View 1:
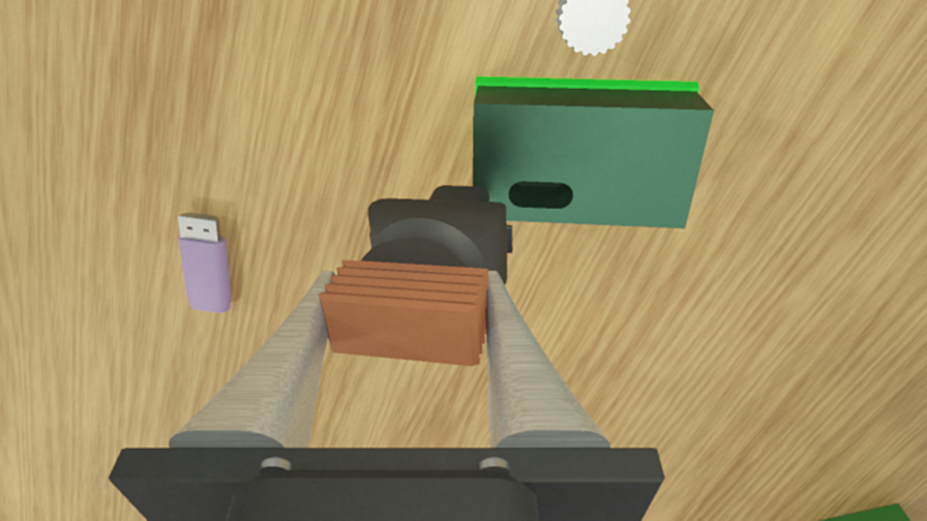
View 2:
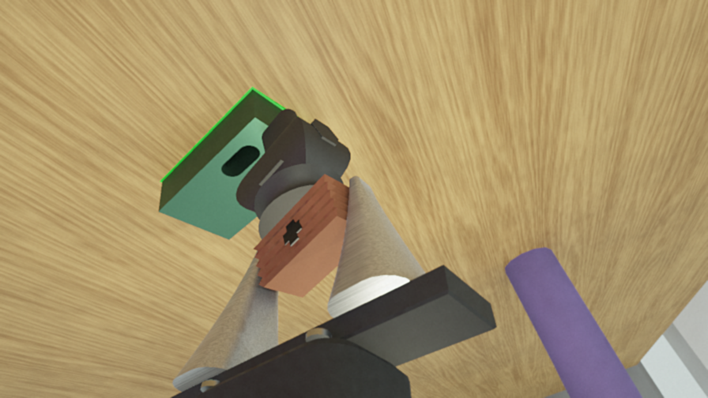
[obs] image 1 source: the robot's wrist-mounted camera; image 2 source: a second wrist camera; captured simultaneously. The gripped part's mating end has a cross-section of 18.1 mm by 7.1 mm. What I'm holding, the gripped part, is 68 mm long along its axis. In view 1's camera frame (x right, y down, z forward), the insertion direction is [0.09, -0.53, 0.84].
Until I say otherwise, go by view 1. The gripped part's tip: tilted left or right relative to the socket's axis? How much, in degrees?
Right, 6.4 deg
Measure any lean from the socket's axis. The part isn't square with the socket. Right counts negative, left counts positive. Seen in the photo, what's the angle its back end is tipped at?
6.4°
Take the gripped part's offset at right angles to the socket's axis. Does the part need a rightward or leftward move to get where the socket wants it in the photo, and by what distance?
Rightward, 24 mm
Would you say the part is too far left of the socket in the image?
Yes
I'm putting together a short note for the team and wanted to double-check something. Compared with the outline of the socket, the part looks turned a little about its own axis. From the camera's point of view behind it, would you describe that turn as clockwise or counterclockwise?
Counterclockwise
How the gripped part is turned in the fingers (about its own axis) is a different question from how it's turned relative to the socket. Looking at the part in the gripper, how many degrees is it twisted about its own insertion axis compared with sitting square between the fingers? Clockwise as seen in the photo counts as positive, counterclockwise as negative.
-3.4°
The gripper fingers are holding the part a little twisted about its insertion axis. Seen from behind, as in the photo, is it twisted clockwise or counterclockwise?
Counterclockwise
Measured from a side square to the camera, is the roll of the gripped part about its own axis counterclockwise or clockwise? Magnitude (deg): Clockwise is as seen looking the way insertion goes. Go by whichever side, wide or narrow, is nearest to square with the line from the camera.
Counterclockwise, 25.8 deg
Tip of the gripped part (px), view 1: (461, 195)
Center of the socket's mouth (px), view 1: (540, 195)
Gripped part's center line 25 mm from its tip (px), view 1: (443, 234)
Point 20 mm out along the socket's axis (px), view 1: (542, 226)
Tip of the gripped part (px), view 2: (278, 125)
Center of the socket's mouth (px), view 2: (240, 161)
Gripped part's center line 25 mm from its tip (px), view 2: (290, 165)
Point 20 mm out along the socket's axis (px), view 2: (242, 196)
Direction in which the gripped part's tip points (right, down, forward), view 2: [-0.28, -0.67, 0.69]
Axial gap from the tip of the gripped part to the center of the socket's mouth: 0.001 m
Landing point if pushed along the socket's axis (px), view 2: (278, 124)
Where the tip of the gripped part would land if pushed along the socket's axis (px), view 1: (461, 194)
